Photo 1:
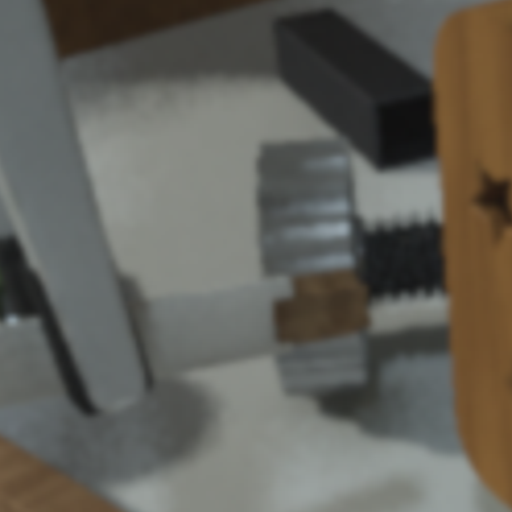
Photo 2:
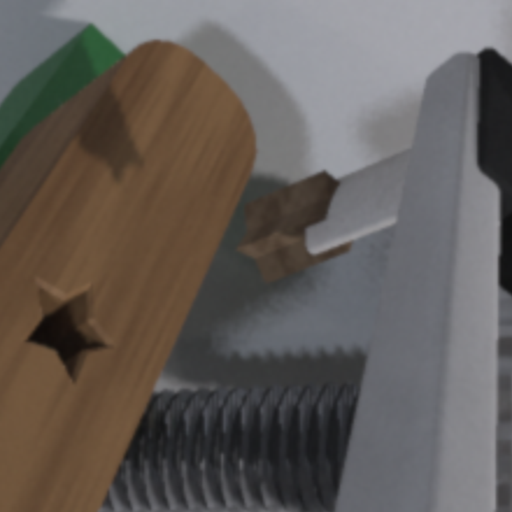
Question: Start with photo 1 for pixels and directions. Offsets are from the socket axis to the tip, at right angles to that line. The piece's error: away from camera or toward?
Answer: Away from the camera.

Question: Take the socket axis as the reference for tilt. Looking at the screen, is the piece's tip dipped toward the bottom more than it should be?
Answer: Yes

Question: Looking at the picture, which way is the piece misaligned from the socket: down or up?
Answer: Down

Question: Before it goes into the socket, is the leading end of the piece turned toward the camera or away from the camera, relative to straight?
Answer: toward

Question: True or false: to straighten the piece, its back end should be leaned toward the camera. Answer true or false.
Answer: true
